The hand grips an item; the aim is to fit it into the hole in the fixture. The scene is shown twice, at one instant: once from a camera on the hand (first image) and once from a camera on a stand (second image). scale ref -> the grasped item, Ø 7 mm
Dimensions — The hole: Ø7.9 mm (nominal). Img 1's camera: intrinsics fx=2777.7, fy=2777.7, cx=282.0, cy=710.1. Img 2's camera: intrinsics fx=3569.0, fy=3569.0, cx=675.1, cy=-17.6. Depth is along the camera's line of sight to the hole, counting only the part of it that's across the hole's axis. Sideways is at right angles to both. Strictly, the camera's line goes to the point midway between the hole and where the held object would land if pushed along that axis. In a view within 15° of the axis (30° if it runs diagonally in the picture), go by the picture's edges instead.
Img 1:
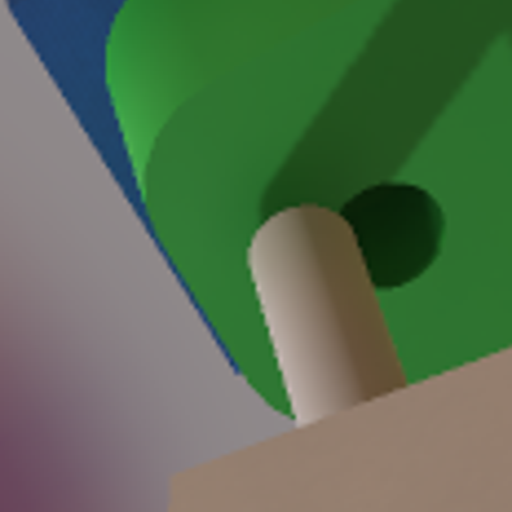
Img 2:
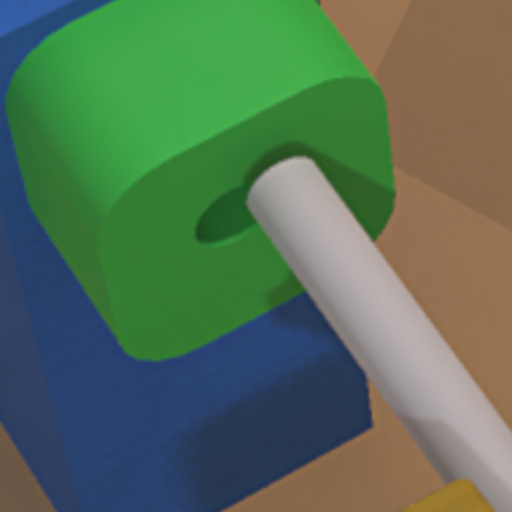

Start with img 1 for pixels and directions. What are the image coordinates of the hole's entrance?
[387, 236]
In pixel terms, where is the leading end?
[302, 253]
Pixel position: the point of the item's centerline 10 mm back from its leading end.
[330, 337]
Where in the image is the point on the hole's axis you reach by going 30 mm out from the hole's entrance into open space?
[500, 494]
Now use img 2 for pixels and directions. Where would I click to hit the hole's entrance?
[234, 215]
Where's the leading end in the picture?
[282, 186]
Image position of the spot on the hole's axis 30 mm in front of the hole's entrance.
[407, 462]
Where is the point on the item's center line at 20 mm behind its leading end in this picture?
[397, 347]
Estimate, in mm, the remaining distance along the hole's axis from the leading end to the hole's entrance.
2.9 mm
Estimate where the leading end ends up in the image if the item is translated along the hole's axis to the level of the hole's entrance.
[265, 163]
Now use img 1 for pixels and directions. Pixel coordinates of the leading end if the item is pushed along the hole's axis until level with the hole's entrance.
[294, 231]
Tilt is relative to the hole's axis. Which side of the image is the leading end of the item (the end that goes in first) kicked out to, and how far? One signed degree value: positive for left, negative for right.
-1.6°
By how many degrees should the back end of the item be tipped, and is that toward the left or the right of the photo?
1.6°, toward the right.
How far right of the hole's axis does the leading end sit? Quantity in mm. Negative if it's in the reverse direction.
-5.5
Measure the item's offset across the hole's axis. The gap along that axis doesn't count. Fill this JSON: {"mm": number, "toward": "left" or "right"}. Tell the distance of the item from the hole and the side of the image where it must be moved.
{"mm": 5.5, "toward": "right"}
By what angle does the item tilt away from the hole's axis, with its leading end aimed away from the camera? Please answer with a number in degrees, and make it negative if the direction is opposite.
-0.3
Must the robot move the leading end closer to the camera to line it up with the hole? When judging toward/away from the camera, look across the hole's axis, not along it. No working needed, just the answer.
no
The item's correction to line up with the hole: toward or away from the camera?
Away
